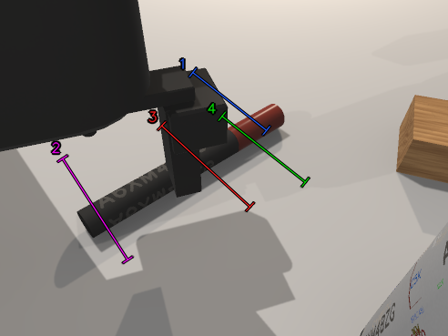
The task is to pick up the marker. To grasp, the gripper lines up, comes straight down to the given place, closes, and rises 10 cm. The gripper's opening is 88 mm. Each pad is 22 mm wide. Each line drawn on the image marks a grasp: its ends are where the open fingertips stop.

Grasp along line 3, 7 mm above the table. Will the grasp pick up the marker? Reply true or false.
true
